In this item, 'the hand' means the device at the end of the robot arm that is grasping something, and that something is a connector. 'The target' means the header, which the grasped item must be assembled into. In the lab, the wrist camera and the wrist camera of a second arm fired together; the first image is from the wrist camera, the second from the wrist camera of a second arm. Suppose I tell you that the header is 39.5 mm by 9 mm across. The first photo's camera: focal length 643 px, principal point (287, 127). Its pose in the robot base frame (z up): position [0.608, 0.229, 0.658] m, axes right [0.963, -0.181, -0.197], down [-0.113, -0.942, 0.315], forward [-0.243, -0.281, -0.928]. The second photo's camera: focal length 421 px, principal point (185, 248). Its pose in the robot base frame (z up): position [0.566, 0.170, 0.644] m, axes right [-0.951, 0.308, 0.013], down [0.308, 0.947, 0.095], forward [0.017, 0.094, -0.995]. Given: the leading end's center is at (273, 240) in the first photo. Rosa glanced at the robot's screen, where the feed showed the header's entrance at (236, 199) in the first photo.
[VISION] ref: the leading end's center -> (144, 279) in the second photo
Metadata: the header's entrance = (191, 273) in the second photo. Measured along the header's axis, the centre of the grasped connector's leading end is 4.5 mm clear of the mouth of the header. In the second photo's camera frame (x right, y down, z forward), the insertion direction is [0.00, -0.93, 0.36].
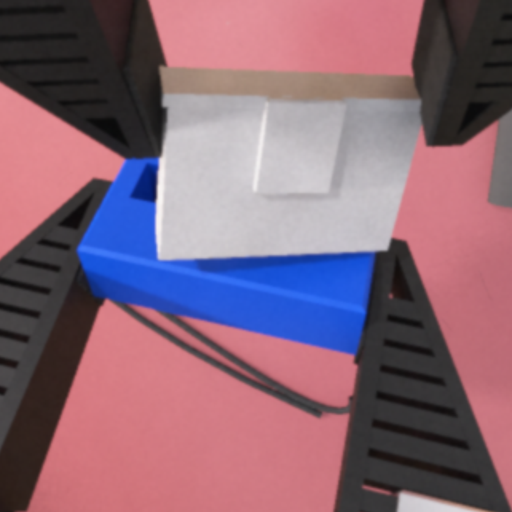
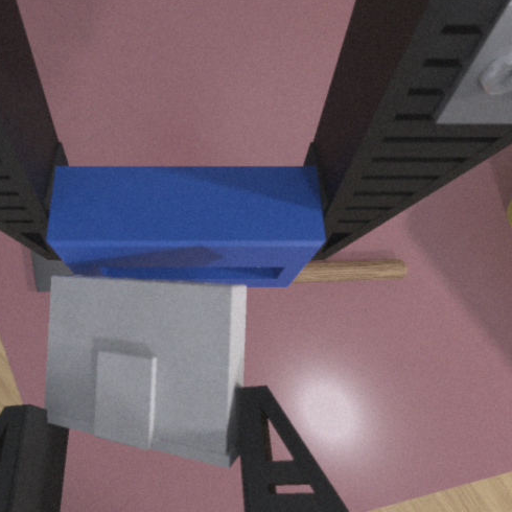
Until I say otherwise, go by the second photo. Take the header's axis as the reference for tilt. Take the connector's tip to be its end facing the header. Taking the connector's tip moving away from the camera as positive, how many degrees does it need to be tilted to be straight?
19°
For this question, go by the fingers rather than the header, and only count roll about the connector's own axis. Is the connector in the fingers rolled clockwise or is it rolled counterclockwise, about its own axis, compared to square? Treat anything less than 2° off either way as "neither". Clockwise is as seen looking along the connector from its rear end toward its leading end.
counterclockwise
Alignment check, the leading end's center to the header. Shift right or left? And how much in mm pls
right, 10 mm
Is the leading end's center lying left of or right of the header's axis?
left
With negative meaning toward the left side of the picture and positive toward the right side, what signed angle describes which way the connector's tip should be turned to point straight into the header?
-2°
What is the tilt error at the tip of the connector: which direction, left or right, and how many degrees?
Right, 2°
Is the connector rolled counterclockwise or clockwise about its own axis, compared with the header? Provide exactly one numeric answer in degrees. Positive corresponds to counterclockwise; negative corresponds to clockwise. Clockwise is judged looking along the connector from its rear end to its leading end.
24
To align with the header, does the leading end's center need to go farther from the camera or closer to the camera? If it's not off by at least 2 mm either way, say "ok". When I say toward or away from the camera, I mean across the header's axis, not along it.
farther
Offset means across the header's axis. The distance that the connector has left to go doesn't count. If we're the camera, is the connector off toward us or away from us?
toward us
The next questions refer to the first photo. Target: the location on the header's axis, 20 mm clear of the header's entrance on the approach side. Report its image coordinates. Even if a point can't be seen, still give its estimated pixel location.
(233, 126)
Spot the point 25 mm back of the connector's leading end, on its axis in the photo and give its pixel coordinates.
(294, 111)
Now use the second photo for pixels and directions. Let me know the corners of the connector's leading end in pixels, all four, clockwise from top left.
(51, 274), (78, 274), (246, 284), (232, 285)
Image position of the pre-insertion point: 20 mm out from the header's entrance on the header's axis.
(192, 366)
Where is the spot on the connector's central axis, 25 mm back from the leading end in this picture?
(137, 409)
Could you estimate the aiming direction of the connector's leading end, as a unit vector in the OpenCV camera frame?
[0.04, -1.00, 0.04]
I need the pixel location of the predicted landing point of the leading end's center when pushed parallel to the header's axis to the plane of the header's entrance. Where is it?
(144, 257)
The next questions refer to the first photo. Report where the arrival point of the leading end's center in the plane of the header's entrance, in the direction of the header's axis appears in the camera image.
(272, 254)
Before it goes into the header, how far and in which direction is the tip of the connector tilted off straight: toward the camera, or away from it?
17° toward the camera
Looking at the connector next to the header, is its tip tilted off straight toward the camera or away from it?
Its tip is tilted off toward the camera.
